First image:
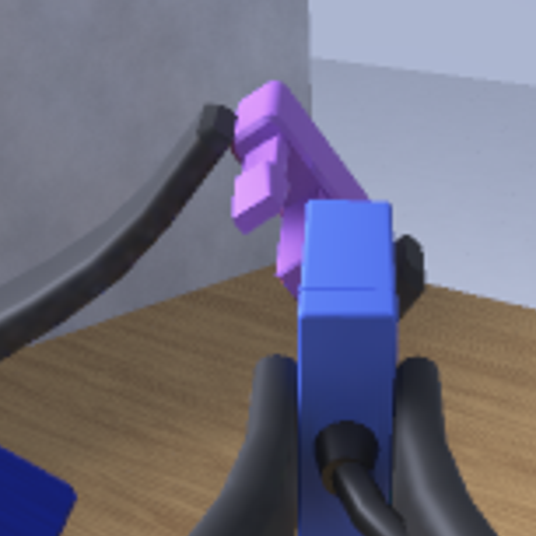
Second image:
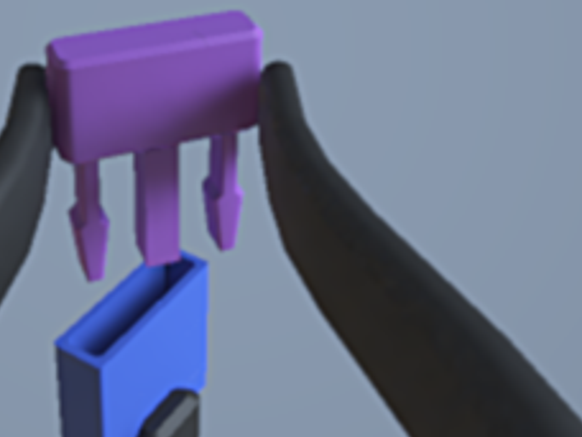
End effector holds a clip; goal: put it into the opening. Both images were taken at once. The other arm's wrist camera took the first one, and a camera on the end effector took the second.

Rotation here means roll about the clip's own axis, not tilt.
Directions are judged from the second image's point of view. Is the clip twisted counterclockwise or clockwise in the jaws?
counterclockwise
